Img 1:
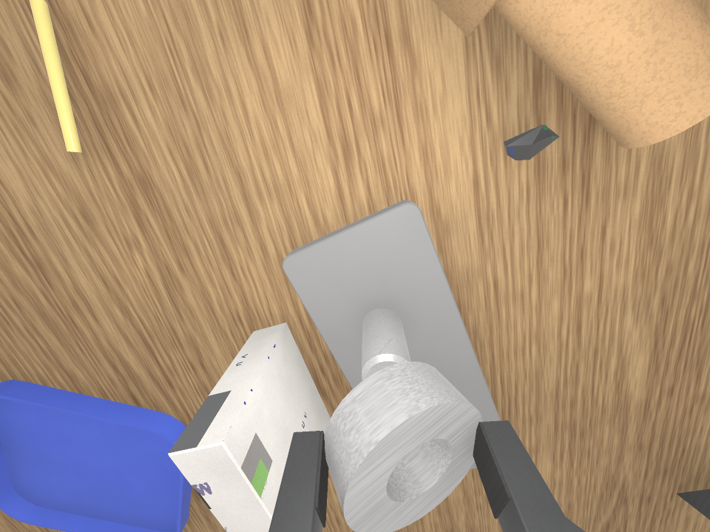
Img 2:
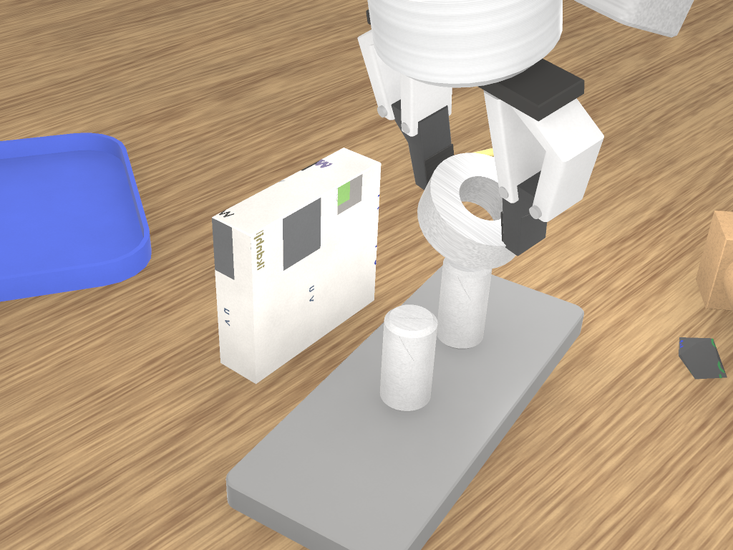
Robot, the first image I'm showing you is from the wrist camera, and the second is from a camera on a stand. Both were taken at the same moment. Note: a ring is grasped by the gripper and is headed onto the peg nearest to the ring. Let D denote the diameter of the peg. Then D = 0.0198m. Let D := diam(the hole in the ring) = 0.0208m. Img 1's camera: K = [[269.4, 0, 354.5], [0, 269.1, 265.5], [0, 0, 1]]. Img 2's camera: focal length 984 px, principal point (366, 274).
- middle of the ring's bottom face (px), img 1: (389, 420)
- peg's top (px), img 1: (387, 378)
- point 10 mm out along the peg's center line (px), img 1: (390, 400)
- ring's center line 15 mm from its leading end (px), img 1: (418, 465)
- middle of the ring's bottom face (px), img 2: (470, 222)
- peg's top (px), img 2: (468, 260)
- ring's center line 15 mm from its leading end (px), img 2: (483, 200)
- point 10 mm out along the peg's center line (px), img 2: (470, 239)
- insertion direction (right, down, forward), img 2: [-0.04, 0.82, 0.56]
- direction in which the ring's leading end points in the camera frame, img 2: [-0.26, 0.53, 0.81]
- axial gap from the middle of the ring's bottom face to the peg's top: 17.5 mm
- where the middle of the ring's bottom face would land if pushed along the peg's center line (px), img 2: (466, 260)
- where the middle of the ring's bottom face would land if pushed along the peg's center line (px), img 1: (385, 379)
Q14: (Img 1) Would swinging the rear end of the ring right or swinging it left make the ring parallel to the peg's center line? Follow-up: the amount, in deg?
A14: left, 25°
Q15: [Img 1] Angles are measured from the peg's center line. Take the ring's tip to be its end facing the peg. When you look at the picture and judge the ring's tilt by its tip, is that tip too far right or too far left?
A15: The tip is too far left.
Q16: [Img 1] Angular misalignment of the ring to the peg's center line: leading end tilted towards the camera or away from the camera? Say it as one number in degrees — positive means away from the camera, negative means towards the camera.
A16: -4
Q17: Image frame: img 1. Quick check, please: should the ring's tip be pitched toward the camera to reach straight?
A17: No
